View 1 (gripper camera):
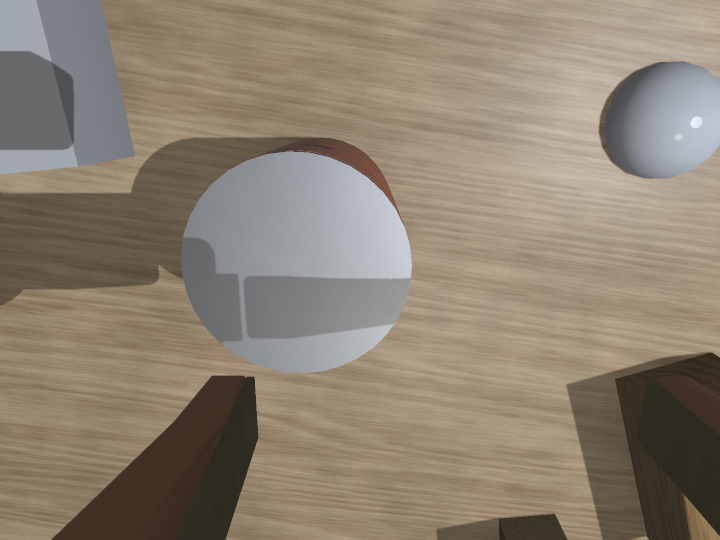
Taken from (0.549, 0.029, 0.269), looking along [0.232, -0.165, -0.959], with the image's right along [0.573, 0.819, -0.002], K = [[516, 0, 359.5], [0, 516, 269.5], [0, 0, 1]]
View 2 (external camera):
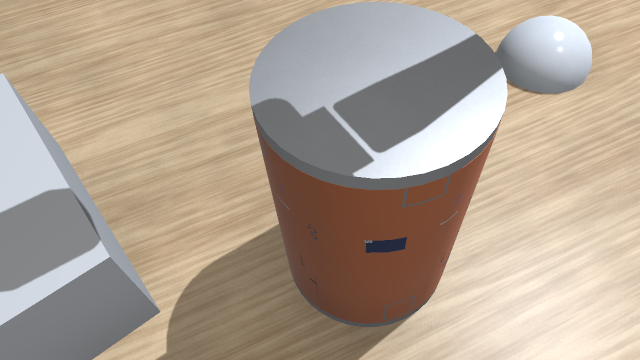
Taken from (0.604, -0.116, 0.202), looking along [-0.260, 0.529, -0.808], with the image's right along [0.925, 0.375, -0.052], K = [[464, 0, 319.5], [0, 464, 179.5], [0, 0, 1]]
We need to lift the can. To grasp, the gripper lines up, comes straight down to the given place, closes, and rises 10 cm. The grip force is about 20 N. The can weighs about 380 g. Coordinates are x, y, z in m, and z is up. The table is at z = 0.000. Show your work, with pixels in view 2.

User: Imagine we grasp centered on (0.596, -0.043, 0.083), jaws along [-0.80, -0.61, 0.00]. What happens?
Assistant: Open fingertips: (284, 255) and (526, 190)
Their height above the table: 0.083 m
Way in: clear.
The fingers overlap it by 0.027 m from their tips.
They meet a corner or a slope.
That's too steep for friction to hold.
Answer: It slips out as the fingers close.
